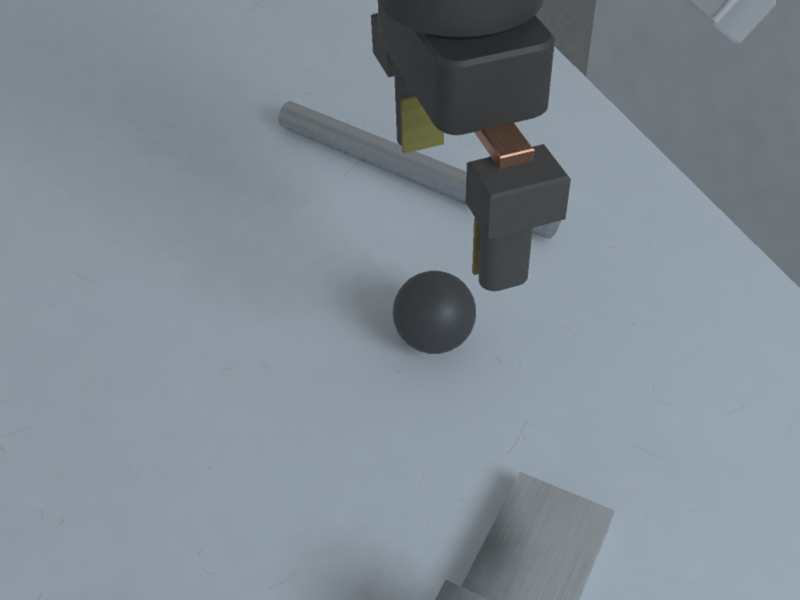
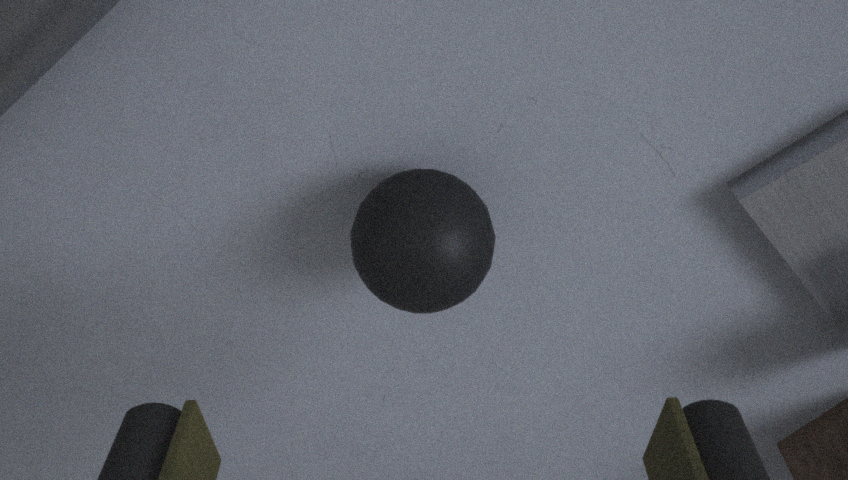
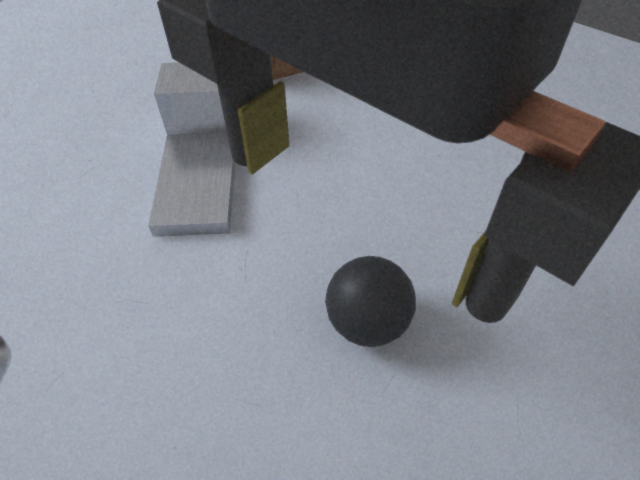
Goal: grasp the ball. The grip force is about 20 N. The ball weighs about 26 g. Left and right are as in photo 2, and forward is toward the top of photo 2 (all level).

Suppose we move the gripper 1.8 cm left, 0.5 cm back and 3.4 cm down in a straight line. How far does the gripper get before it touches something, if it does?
All the way
